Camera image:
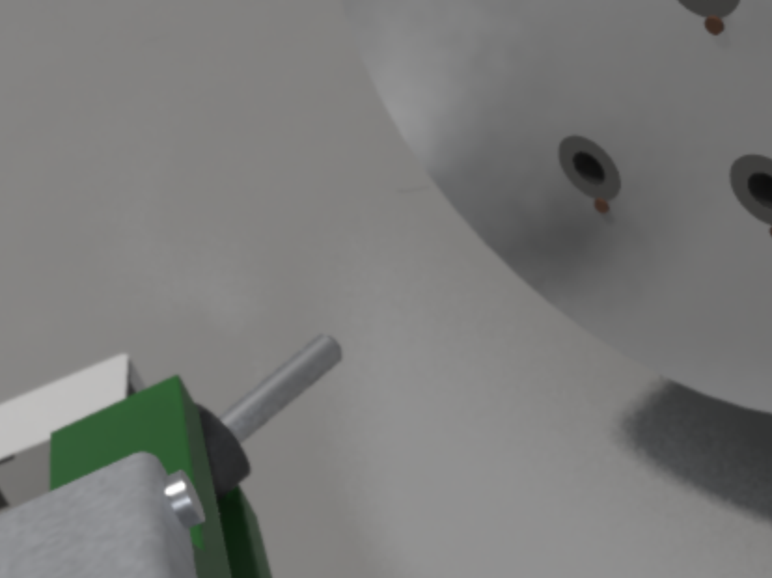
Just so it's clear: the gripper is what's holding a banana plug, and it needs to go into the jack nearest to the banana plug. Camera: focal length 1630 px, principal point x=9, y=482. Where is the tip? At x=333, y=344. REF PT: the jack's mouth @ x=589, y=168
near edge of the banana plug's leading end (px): x=337, y=341
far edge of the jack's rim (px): x=579, y=175
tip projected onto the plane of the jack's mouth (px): x=550, y=166
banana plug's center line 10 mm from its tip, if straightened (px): x=269, y=397

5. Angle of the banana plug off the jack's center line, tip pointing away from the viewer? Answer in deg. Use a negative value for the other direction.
0

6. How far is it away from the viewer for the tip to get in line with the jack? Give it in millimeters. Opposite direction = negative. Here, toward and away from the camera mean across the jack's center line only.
-5.8

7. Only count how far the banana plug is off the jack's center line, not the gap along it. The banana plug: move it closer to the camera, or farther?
Closer

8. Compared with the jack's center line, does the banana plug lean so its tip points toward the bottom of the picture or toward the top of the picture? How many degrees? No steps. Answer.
0 deg
